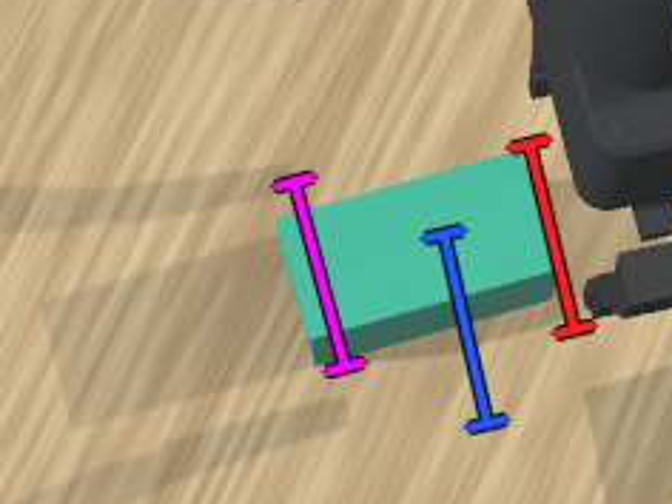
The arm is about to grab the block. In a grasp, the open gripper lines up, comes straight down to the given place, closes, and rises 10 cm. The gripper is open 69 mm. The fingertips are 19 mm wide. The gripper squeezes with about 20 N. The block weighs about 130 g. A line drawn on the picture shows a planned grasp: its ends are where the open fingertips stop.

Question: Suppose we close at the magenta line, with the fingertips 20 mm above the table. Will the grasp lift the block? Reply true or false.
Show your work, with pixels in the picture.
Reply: Open fingertips: (294, 181) and (345, 367)
Way in: clear.
The fingers overlap it by 18 mm from their tips.
Width at the pads: 44 mm
Once gripped, the pads press on it head-on.
Weight: about 130 g
Center of mass: (416, 260), 35 mm horizontally from the middle of where it's gripped
The pads can hold that.
Answer: true
